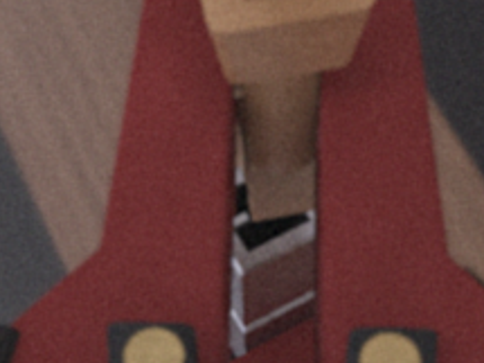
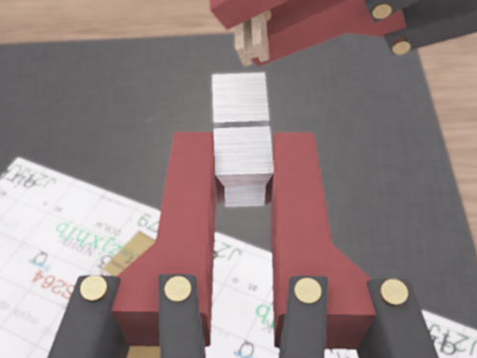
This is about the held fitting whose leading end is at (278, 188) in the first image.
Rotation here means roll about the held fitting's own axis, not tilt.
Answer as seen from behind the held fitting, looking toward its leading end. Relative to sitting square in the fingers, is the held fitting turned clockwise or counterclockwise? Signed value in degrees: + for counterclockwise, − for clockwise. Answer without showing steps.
12.2

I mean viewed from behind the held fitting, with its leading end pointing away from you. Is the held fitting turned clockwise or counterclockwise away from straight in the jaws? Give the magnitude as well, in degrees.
12.2° counterclockwise

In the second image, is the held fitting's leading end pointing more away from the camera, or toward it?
toward

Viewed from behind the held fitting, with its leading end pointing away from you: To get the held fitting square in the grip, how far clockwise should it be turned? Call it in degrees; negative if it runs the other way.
12.2

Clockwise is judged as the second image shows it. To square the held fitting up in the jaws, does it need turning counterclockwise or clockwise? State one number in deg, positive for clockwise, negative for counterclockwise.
-12.2
